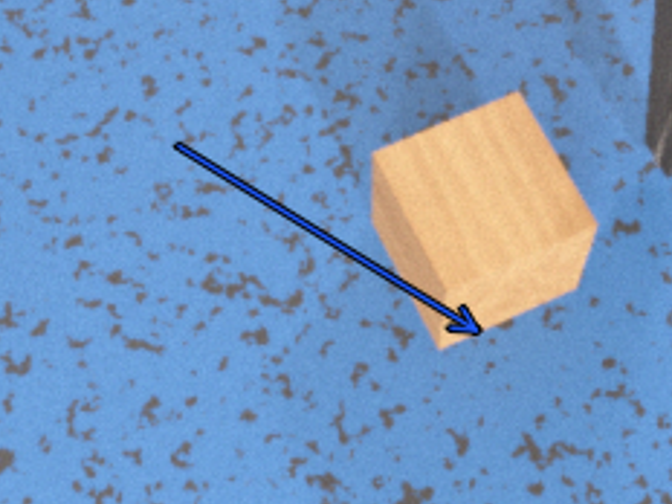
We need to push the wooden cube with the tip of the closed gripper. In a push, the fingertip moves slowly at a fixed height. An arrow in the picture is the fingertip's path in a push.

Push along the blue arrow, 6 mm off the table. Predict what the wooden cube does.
It slides, and turns counterclockwise by about 20° (seen from above).

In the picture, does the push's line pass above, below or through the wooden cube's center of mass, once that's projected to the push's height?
Below it

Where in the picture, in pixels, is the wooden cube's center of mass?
(477, 223)

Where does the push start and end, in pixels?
From (178, 145) to (476, 330)
